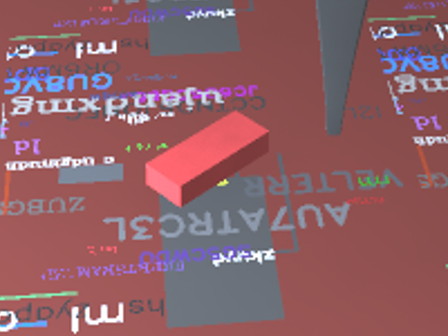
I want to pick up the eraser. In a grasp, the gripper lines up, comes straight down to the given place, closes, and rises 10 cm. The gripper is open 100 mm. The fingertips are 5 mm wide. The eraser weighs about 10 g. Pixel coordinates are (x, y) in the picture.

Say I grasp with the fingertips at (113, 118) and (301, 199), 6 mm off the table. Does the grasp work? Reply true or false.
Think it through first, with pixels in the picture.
Way in: clear.
The fingers overlap it by 5 mm from their tips.
Width at the pads: 22 mm
Once gripped, the pads press on it about 10° from head-on.
Weight: about 10 g
Center of mass: (208, 157), 2 mm horizontally from the middle of where it's gripped
The pads can hold that.
Answer: true
